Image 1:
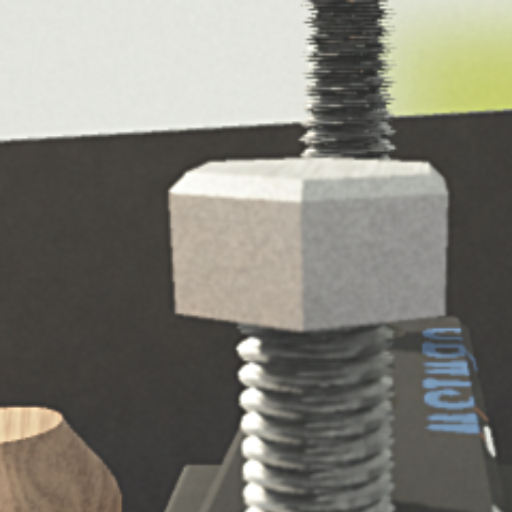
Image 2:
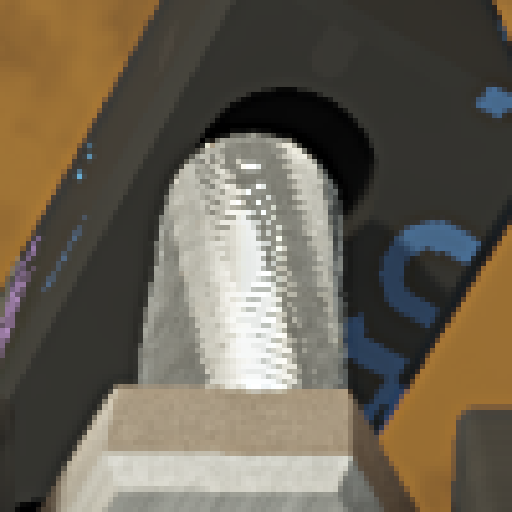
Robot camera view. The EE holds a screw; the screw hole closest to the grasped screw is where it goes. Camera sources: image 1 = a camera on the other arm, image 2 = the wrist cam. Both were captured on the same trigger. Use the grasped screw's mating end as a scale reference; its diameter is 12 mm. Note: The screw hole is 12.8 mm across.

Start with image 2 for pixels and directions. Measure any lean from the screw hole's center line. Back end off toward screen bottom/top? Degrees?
Toward screen bottom, 2°

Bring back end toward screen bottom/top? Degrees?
Toward screen top, 2°

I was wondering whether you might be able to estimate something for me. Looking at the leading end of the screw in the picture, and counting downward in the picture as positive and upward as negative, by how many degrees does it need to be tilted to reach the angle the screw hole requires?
+2°

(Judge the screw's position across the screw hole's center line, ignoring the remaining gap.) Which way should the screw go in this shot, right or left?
It should go right.

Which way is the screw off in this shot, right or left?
It's off to the left.

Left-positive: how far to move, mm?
-2.1 mm

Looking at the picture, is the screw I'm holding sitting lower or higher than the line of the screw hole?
lower

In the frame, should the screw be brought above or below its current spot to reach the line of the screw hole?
Above
